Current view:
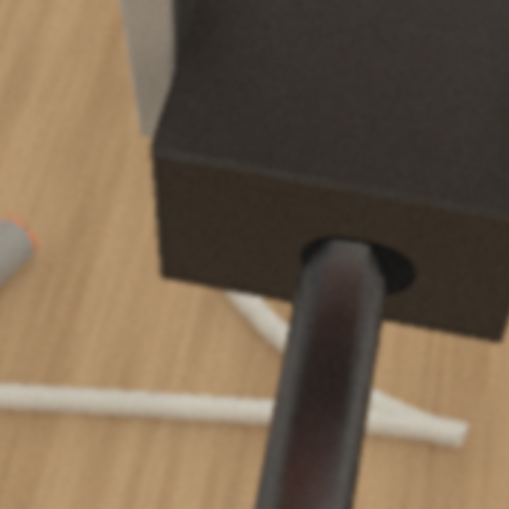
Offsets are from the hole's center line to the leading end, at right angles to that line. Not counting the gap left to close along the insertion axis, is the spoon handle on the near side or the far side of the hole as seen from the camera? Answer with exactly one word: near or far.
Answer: near
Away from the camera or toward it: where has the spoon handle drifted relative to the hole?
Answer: Toward it
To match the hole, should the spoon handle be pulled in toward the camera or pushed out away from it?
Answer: Pushed out
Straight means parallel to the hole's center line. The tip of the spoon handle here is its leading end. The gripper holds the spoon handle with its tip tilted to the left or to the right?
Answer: The tip is tilted to the left.
